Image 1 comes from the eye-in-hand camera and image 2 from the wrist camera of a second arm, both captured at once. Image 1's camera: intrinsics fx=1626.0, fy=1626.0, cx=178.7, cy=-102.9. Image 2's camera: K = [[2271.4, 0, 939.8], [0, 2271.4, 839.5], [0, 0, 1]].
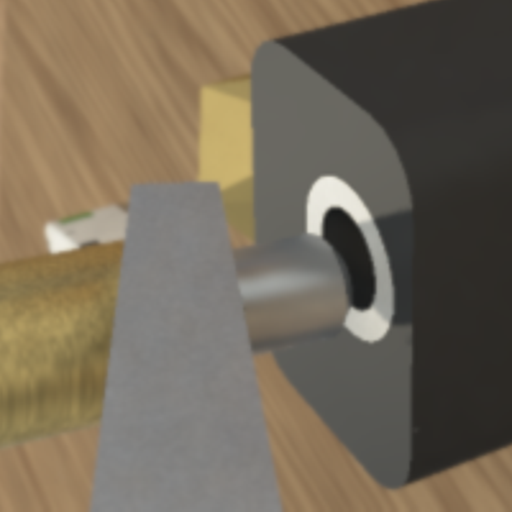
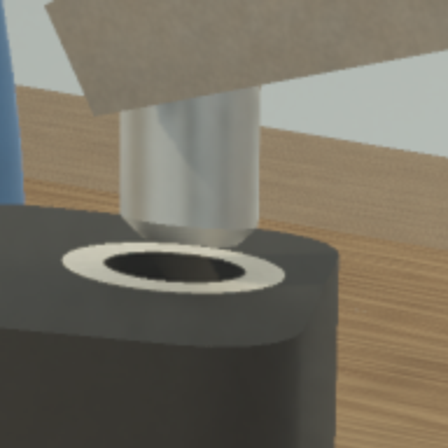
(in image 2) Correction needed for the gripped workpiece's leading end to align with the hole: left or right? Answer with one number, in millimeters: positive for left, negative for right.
+1
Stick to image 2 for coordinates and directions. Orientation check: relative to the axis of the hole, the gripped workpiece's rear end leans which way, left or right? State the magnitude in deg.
right, 1°
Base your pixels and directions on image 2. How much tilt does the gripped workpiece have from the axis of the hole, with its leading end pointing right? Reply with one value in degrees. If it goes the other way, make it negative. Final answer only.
-1
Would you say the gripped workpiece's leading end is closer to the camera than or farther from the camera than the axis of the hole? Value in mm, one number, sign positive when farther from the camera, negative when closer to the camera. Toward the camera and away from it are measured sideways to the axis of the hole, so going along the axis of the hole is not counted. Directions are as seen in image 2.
-1
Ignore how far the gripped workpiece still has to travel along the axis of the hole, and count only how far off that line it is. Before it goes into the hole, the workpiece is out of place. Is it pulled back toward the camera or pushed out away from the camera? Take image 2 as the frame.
Pulled back
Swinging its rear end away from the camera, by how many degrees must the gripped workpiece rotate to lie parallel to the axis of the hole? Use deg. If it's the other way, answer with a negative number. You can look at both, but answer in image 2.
-6
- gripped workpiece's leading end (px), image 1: (333, 282)
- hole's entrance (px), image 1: (348, 258)
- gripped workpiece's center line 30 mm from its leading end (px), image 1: (49, 343)
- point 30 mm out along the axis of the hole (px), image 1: (69, 345)
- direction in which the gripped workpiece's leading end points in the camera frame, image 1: [0.90, -0.09, 0.42]
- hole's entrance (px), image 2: (175, 267)
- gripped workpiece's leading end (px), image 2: (189, 240)
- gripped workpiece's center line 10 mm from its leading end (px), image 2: (190, 107)
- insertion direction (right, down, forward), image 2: [-0.13, 0.90, 0.42]
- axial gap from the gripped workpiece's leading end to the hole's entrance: 3 mm
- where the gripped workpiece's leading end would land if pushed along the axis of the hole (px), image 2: (189, 272)
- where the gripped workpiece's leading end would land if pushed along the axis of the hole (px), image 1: (355, 275)
